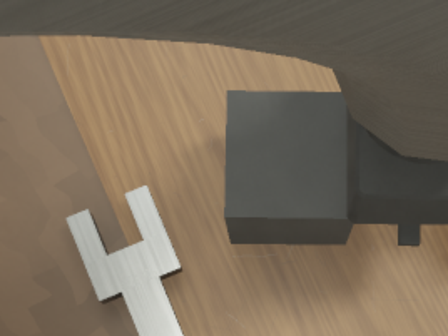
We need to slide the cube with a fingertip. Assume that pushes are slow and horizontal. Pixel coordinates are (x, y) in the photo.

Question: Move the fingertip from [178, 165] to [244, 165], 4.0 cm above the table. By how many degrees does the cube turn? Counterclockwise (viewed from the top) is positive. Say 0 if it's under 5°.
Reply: 0
